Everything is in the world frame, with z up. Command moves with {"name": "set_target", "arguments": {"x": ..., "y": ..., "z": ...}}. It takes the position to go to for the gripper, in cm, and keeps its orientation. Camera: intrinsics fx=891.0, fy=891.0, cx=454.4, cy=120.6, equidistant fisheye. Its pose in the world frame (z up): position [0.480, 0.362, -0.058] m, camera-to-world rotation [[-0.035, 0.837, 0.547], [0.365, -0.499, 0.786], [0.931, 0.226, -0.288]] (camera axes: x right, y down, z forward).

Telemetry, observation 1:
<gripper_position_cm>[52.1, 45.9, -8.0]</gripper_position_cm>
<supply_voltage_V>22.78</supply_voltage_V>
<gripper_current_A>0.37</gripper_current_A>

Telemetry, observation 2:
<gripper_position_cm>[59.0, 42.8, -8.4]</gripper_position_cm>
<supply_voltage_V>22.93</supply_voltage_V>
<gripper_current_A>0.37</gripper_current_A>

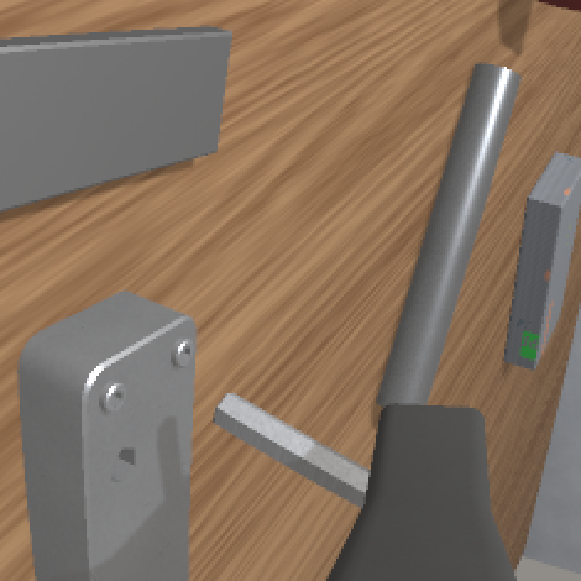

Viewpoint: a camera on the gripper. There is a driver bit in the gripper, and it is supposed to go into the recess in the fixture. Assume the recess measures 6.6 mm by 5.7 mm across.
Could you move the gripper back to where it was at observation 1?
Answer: {"name": "set_target", "arguments": {"x": 52.1, "y": 45.9, "z": -8.0}}
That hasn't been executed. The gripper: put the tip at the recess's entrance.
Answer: {"name": "set_target", "arguments": {"x": 59.8, "y": 41.6, "z": -9.6}}
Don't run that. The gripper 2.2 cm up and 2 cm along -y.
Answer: {"name": "set_target", "arguments": {"x": 59.0, "y": 40.8, "z": -6.2}}
